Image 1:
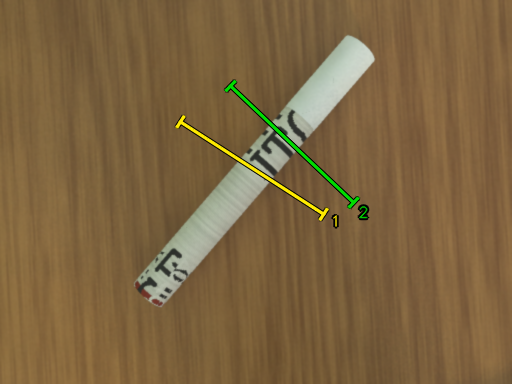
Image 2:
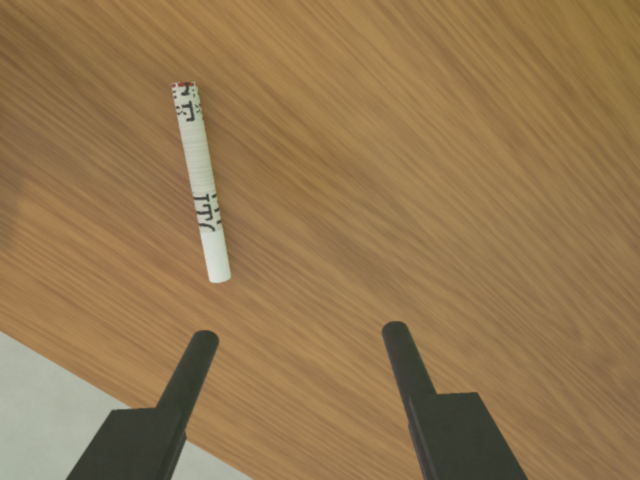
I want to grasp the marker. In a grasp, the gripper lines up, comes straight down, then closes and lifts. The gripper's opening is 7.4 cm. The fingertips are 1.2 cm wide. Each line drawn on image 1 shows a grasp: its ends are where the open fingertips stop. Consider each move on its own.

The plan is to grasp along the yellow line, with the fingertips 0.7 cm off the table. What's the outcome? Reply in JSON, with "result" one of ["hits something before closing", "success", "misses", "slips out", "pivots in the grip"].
{"result": "success"}

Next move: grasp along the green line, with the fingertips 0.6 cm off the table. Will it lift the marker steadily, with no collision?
Yes
